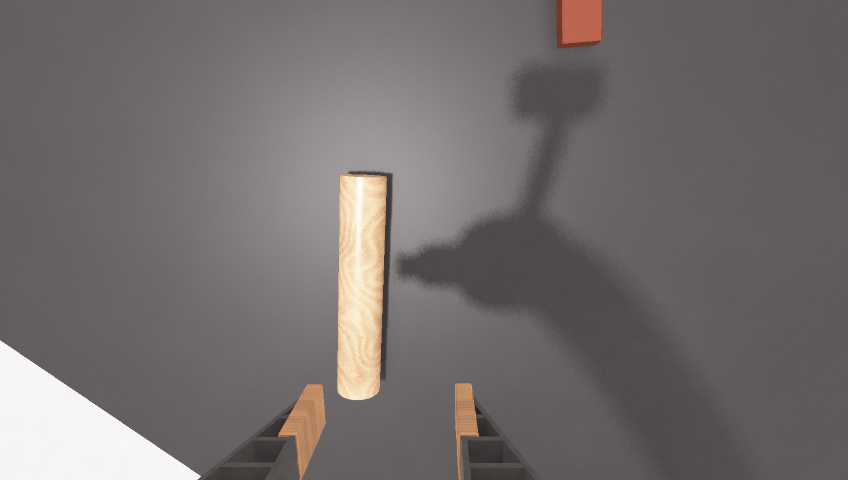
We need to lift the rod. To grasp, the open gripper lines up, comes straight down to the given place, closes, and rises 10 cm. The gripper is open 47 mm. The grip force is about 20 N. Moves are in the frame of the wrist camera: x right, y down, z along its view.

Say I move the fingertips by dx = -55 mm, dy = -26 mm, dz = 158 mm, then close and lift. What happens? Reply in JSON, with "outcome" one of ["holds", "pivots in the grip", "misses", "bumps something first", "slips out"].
{"outcome": "bumps something first"}
